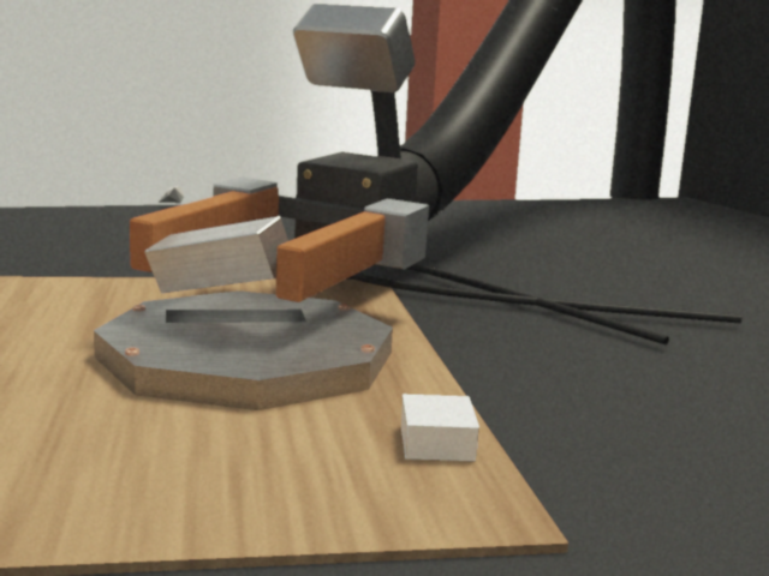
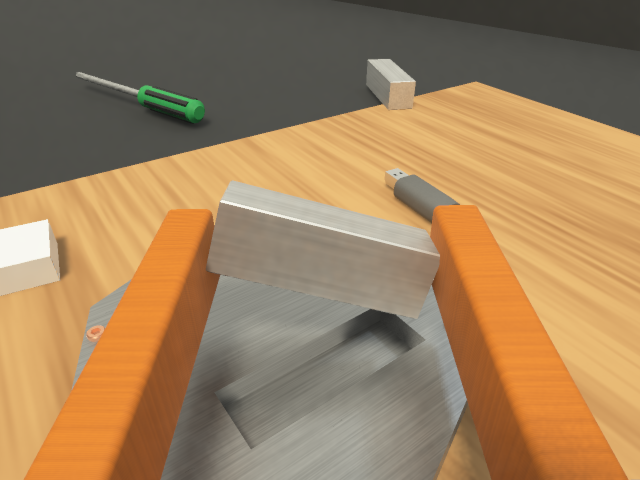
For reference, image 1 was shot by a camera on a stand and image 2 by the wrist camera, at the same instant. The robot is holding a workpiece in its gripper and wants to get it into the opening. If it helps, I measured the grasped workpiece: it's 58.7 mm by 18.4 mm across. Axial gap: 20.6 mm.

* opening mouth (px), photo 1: x=235, y=315
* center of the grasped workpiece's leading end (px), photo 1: x=227, y=277
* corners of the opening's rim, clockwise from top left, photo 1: x=166, y=309, x=301, y=309, x=306, y=321, x=165, y=323
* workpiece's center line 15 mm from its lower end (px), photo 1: x=215, y=245
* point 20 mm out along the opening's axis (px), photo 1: x=236, y=272
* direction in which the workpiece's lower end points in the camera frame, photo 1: [0.28, 0.90, 0.32]
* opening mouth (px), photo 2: x=326, y=364
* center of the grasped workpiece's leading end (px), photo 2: x=313, y=280
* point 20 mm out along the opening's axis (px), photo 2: x=327, y=314
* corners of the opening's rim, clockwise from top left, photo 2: x=214, y=392, x=381, y=302, x=426, y=340, x=250, y=449
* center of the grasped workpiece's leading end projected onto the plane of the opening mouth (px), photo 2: x=314, y=331
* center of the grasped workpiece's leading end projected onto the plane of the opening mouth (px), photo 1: x=226, y=324

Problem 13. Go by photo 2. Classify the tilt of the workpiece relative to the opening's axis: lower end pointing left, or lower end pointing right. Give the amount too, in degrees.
left, 15°

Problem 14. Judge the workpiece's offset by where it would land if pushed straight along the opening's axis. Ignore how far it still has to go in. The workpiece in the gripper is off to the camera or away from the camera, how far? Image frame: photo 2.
Away from the camera, 12.9 mm.

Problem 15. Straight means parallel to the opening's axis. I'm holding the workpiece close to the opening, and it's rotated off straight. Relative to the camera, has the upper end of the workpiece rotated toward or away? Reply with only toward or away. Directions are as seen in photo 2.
away

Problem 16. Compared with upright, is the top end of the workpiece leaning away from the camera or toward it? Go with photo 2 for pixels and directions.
away

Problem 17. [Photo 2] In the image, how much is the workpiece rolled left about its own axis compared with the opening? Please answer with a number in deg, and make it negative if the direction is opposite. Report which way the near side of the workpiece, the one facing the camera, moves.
36

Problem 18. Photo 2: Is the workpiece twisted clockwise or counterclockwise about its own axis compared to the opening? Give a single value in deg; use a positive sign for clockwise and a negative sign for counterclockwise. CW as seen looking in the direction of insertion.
36

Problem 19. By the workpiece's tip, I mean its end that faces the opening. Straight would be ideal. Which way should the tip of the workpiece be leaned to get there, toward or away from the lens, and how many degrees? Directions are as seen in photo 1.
Toward the lens, 2°
